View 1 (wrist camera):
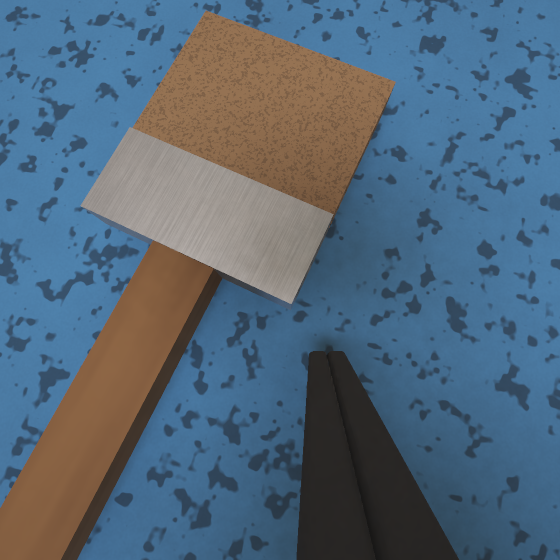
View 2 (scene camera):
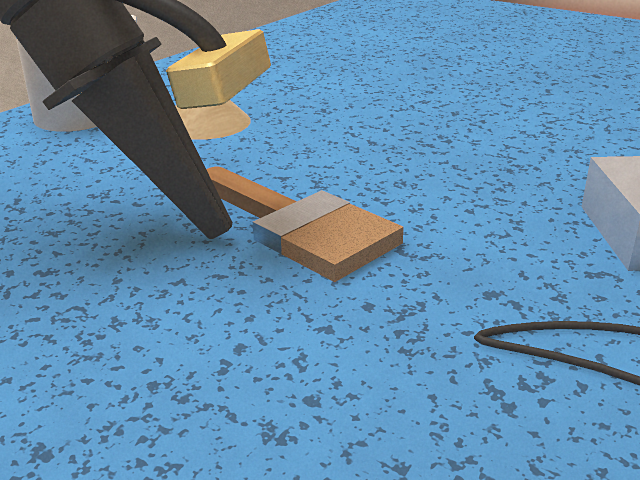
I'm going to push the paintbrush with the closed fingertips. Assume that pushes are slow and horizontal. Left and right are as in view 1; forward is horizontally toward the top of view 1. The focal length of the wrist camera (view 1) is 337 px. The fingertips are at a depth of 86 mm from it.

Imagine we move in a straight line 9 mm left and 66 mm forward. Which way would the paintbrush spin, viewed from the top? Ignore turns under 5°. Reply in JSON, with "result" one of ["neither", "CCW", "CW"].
{"result": "CCW"}
